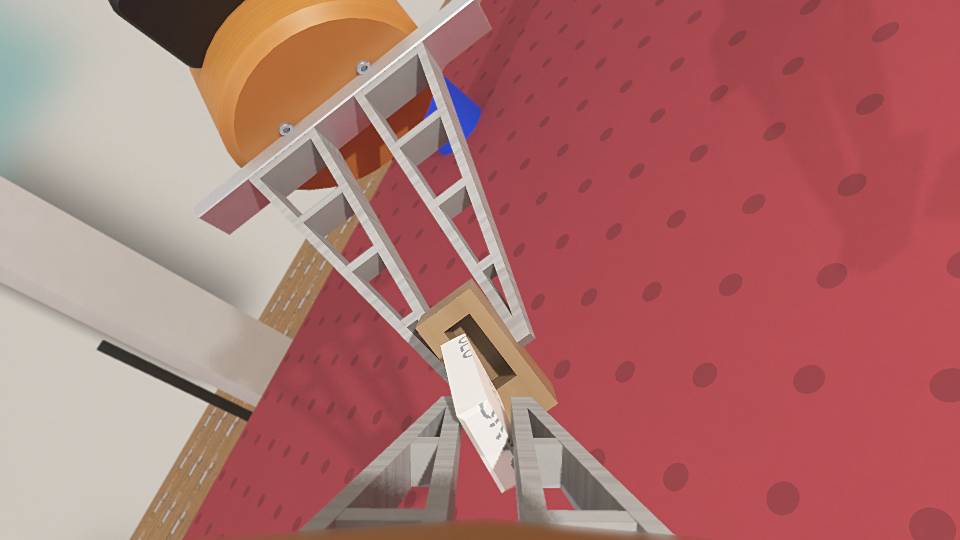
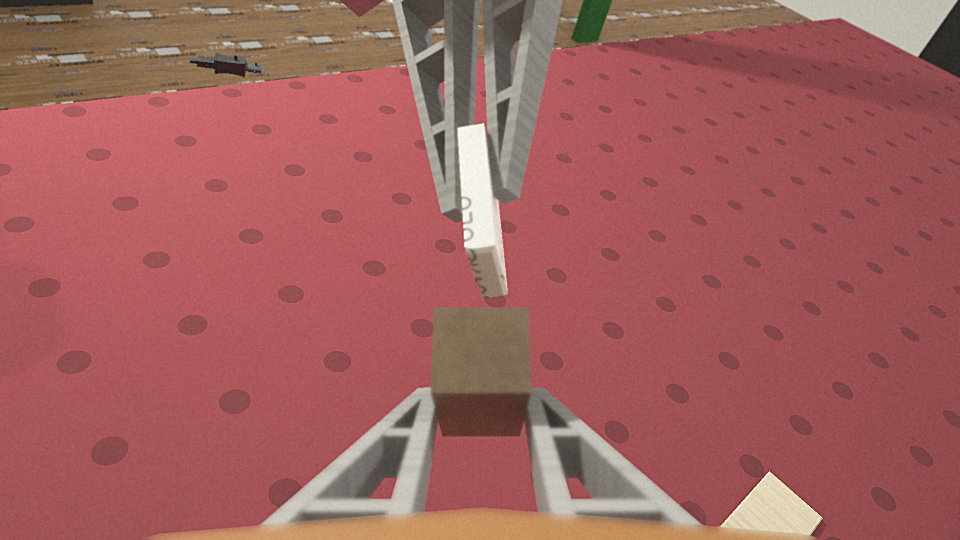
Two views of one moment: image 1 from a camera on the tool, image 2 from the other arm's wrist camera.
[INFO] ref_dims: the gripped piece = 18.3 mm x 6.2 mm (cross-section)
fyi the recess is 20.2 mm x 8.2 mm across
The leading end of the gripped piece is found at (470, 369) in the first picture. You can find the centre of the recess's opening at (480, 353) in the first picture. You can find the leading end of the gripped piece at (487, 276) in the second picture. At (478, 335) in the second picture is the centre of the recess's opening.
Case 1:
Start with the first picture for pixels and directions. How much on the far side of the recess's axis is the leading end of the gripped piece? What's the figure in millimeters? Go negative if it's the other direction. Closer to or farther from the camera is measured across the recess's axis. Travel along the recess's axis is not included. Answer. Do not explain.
0
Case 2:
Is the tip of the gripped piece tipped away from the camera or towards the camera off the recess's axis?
Towards
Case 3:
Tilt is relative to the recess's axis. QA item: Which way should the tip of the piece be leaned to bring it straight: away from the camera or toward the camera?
The tip should be leaned 5° away from the camera.
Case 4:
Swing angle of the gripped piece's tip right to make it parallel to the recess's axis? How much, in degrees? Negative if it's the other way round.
9
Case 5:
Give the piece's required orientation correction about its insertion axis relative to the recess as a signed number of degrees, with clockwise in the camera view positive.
-10°
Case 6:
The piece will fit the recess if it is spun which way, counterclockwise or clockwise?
counterclockwise
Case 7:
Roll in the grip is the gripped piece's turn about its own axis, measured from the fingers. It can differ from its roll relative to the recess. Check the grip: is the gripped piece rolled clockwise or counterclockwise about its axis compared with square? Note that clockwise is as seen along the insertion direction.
Counterclockwise
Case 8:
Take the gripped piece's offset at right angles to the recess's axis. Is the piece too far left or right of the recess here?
left
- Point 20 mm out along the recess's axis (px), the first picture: (479, 378)
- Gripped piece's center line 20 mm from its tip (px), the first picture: (482, 407)
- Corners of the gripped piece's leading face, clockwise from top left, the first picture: (445, 345), (462, 336), (493, 393), (477, 401)
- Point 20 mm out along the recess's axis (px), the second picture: (478, 248)
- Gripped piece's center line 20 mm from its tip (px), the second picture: (481, 204)
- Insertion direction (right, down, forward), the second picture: [0.00, 0.90, -0.43]
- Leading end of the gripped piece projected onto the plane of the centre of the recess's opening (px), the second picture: (488, 333)
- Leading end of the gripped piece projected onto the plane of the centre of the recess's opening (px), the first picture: (471, 354)
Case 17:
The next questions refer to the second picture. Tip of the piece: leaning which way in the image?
Right
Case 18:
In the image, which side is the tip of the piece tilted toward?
Right
